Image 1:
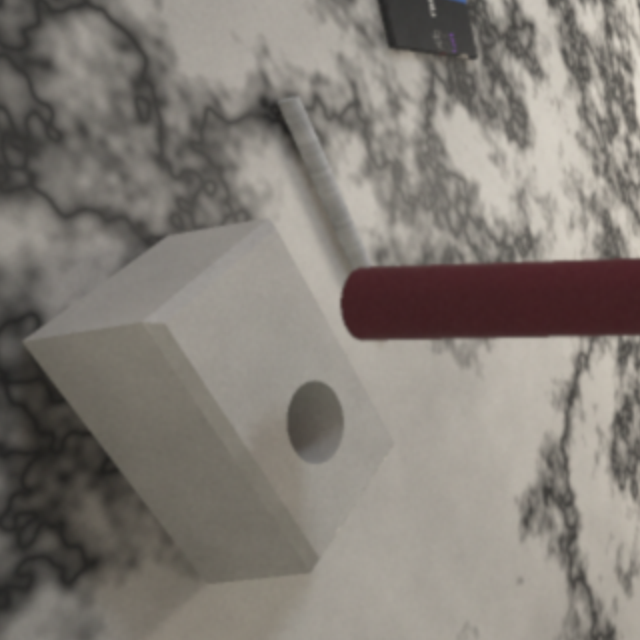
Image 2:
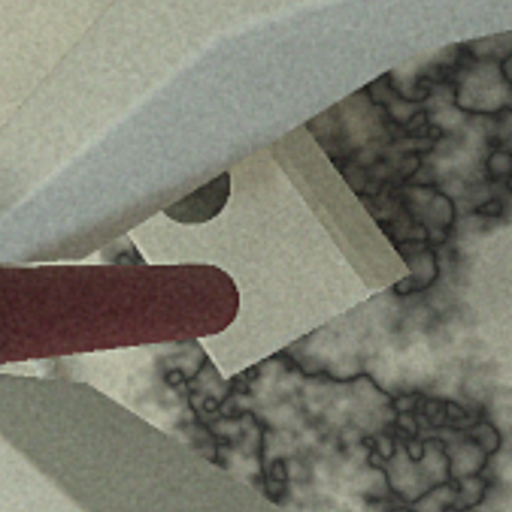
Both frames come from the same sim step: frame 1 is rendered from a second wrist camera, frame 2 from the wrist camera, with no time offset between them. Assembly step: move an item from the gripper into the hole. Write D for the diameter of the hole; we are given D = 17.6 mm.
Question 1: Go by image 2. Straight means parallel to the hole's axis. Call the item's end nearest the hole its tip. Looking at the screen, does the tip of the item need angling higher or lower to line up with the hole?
Higher
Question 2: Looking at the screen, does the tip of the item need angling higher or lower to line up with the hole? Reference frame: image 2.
Higher
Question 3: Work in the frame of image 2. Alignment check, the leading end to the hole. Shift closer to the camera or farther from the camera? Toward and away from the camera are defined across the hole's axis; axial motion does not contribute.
Farther
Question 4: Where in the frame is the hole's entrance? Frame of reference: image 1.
(316, 422)
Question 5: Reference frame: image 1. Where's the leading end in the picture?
(364, 303)
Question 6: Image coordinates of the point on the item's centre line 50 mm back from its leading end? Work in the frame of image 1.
(604, 297)
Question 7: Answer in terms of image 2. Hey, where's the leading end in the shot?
(203, 300)
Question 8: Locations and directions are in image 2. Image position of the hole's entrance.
(190, 185)
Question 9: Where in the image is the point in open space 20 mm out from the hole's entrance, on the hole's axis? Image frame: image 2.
(153, 192)
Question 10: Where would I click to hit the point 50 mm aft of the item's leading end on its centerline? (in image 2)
(90, 308)
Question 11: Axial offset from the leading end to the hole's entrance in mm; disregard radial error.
20.8 mm
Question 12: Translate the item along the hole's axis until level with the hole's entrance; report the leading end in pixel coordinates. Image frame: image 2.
(239, 286)
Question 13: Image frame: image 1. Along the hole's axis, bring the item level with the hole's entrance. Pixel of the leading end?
(271, 318)
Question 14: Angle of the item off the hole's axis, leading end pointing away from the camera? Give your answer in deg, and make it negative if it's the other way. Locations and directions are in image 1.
0
